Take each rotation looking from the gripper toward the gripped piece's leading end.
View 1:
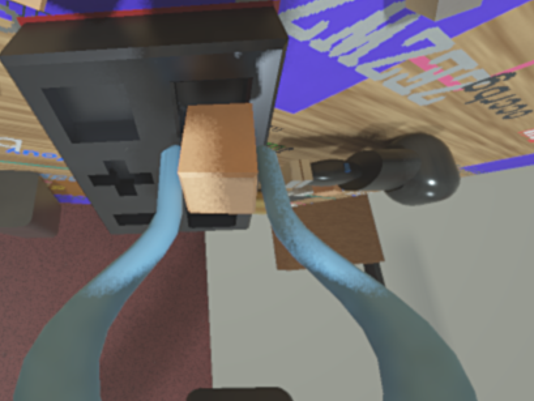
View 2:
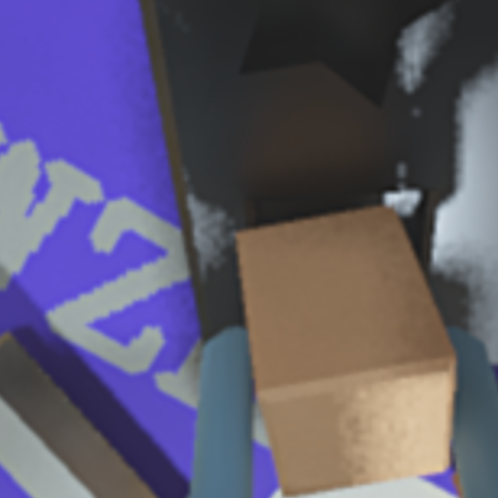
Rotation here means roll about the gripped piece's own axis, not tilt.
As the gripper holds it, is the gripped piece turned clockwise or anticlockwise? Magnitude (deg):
anticlockwise, 8°
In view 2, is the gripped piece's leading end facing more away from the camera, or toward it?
away
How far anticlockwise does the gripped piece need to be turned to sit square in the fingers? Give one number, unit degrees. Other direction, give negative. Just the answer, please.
-8
